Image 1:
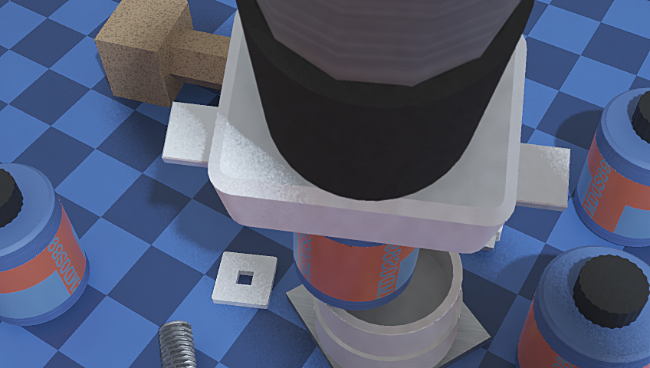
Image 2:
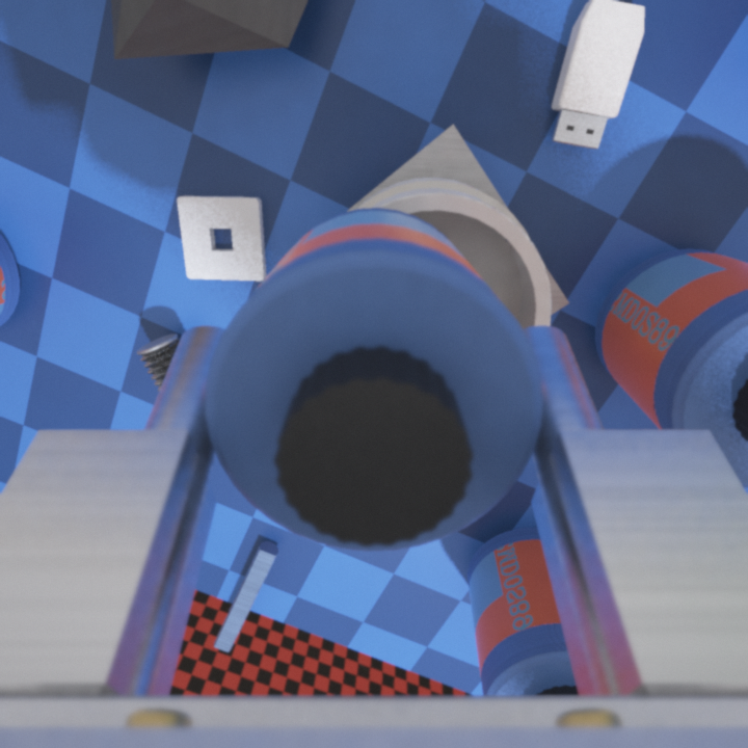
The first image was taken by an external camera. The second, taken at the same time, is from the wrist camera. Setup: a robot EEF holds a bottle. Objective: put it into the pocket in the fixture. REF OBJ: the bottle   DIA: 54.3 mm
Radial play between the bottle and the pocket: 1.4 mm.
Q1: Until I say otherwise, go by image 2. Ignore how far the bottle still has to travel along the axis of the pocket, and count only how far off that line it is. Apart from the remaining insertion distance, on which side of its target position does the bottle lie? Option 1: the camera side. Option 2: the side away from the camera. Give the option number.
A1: 1
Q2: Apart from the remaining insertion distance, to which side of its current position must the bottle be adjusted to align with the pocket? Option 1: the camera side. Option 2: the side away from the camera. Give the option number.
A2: 2
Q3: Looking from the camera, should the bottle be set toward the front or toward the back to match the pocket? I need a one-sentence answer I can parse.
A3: It should be set toward the back.
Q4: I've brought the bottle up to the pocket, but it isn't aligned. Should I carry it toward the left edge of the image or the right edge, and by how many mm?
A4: The right edge, 15.6 mm
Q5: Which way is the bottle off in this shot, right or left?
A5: It's off to the left.
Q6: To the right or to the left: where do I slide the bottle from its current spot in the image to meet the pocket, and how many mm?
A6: To the right, 15.6 mm
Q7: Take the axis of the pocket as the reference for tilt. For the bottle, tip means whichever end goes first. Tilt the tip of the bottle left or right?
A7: Right
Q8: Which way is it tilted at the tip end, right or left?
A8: left
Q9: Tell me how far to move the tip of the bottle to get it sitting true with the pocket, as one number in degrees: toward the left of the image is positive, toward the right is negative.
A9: -4°
